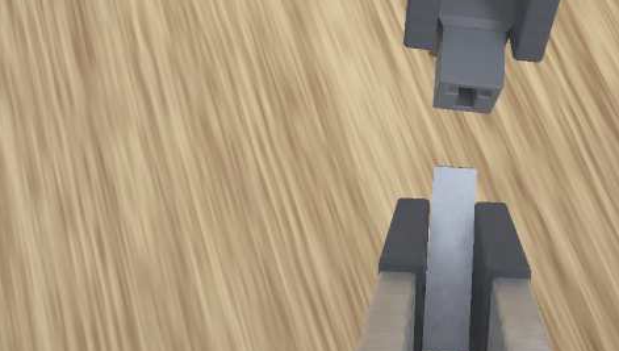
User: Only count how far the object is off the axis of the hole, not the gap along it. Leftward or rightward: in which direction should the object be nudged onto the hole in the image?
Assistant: Rightward

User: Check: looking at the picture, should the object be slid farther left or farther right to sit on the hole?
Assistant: Farther right

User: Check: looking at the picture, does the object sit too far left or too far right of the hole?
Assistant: Too far left

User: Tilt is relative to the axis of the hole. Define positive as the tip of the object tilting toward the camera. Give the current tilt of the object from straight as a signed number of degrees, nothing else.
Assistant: 3
